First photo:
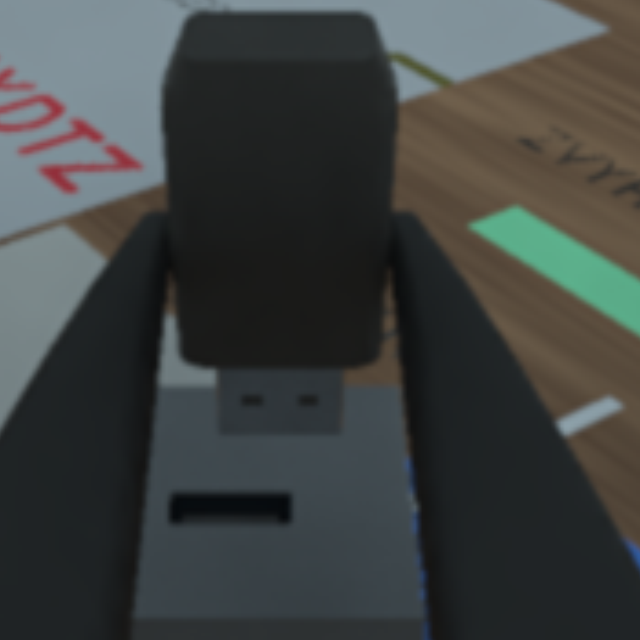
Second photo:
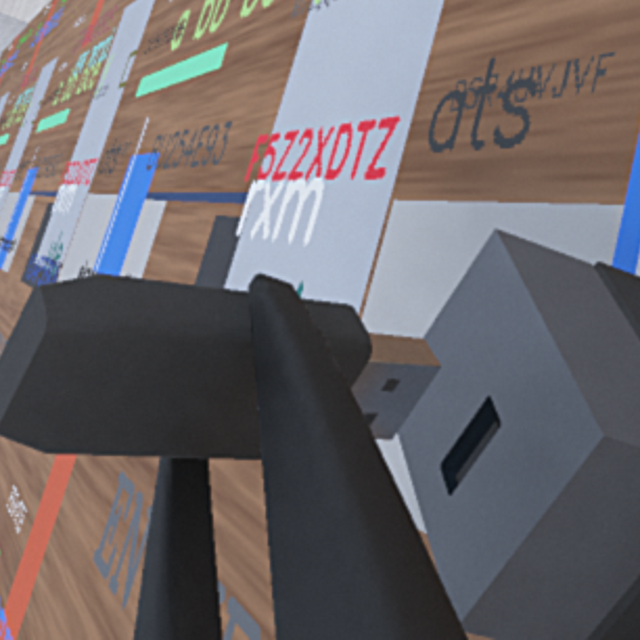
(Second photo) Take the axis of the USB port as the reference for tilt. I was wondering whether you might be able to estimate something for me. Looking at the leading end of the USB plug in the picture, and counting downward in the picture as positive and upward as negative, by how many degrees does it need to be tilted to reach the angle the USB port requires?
+10°

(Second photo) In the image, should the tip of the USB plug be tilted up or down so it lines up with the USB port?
down

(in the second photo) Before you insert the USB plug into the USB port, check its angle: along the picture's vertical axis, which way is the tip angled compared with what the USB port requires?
Up

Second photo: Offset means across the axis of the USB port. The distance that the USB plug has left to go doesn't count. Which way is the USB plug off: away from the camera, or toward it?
toward

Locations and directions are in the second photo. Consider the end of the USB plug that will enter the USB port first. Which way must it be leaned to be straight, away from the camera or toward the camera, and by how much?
Toward the camera, 12°

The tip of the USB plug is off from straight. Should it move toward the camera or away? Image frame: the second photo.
toward

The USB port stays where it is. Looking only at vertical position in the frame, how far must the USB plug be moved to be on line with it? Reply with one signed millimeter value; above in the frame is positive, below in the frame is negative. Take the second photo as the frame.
-4 mm

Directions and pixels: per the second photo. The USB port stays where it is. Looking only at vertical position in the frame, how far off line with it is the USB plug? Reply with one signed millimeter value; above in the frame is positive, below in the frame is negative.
+4 mm
